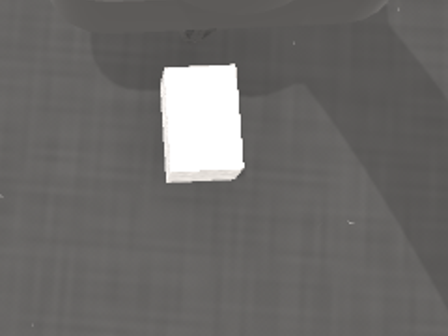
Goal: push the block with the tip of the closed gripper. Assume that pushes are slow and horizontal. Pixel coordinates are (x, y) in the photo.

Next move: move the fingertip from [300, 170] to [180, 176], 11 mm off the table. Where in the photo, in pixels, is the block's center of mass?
[200, 124]

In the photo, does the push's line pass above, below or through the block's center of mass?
Below it

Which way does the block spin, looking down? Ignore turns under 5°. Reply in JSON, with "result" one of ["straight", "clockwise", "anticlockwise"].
{"result": "clockwise"}
